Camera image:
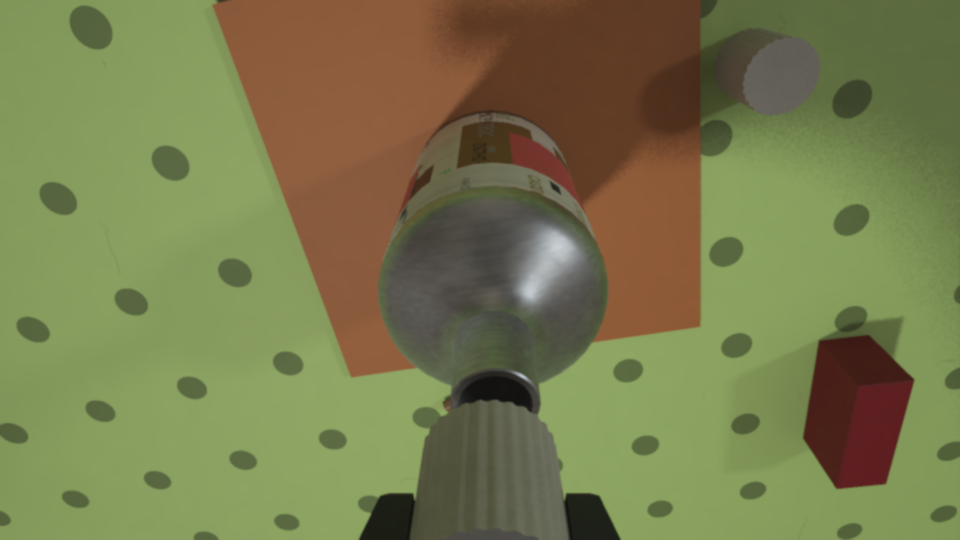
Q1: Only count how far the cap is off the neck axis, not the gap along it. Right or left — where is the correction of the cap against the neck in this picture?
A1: Right
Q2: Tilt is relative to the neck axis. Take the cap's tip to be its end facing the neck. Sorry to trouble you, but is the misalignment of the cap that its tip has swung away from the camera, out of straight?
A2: Yes
